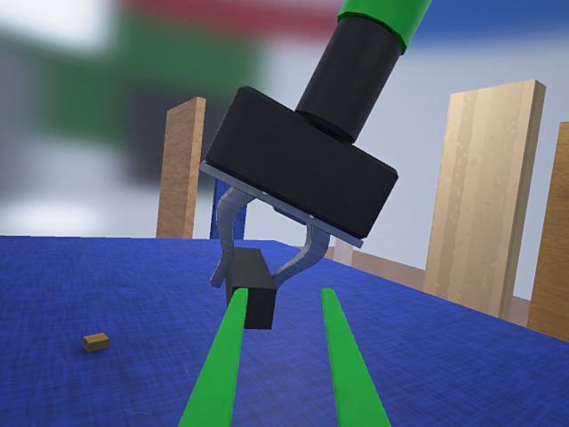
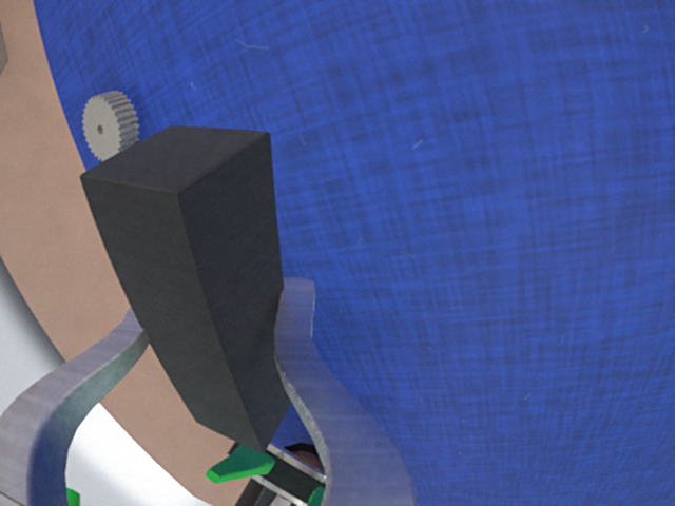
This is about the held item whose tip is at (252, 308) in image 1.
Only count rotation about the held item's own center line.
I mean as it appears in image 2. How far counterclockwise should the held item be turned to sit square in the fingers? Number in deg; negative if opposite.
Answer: 20
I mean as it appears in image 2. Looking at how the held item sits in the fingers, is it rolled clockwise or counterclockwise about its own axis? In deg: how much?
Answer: Clockwise, 20°
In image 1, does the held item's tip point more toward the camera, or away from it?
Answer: Toward
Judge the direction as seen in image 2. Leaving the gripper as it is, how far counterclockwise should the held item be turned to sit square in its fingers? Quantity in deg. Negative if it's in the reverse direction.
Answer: 20
